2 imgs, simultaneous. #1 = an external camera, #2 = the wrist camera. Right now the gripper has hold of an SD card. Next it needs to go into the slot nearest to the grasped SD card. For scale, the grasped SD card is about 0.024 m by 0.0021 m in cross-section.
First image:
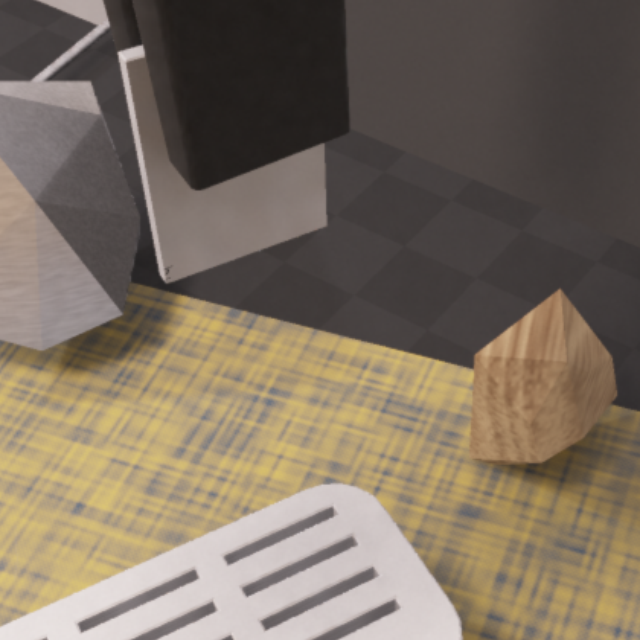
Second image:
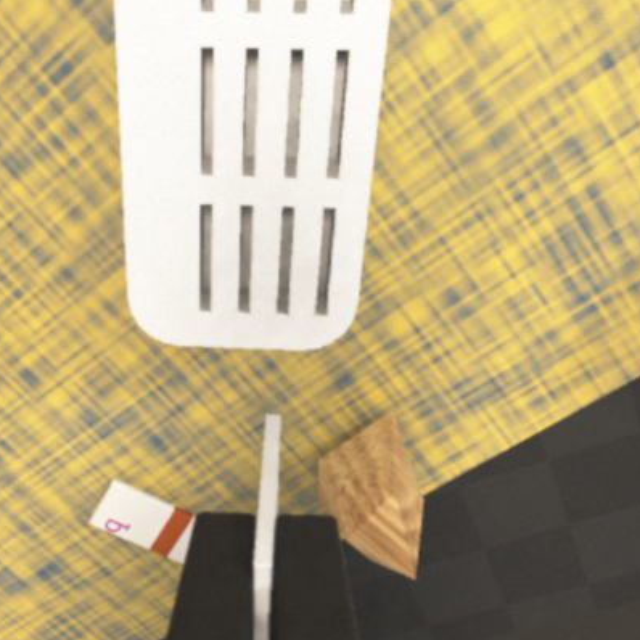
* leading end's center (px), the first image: (245, 250)
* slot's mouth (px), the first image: (300, 564)
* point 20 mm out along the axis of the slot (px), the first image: (291, 503)
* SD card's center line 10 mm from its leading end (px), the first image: (238, 189)
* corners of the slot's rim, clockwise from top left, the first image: (241, 586), (352, 534), (358, 543), (246, 596)
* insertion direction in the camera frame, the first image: [0.03, 0.59, 0.81]
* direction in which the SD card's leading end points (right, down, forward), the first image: [-0.02, 0.59, 0.81]
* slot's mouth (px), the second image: (284, 263)
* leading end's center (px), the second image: (271, 479)
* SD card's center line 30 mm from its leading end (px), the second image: (261, 622)
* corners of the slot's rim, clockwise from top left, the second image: (281, 207), (294, 207), (287, 315), (276, 315)
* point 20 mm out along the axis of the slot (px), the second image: (283, 306)
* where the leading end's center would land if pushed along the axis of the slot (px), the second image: (280, 256)
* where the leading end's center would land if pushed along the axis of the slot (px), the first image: (296, 572)
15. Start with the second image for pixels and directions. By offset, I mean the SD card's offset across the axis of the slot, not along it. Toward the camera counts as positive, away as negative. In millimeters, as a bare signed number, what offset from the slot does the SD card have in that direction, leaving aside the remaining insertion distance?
1.4
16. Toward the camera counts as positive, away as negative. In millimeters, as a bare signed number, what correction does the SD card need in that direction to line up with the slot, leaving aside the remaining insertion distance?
-1.4
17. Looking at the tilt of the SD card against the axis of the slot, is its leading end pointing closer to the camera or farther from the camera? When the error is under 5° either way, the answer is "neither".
neither
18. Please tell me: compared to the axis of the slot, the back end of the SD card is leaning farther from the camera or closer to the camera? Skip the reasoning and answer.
farther
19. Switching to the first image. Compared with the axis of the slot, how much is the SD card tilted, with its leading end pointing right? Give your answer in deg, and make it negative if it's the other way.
-2
